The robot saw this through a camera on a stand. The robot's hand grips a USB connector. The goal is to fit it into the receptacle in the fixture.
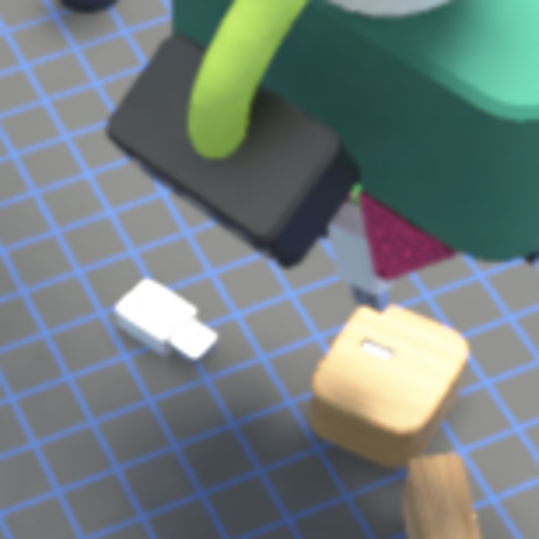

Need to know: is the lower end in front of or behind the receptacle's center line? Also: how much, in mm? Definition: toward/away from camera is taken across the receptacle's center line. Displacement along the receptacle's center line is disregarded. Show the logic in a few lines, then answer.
Lower end at [371, 304], receptacle at [378, 348]
Gap along the axis ≈ 32.4 mm
Pushed straight in, it lands at [365, 369]
Its miss has a component of 22.5 px toward the viewer
Scale that way ≈ 2.36 px/mm
Offset = 22.5 / 2.36 = 9.5 mm
So: 9.5 mm in front
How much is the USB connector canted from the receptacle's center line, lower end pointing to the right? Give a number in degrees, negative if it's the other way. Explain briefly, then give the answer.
Lower end at [371, 304]
30 mm back along its center line: [359, 232]
If it were straight, that would be at [378, 237]
The difference has a component of 19.9 px to the left
At about 3.33 px/mm, that's 19.9 / 3.33 = 6.0 mm
Its top leans asin(6.0 / 30) = 12° that way, so its lower end points to the right
So: 12
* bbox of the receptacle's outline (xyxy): [358, 336, 397, 359]
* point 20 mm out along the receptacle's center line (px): [382, 308]
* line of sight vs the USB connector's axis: 46°
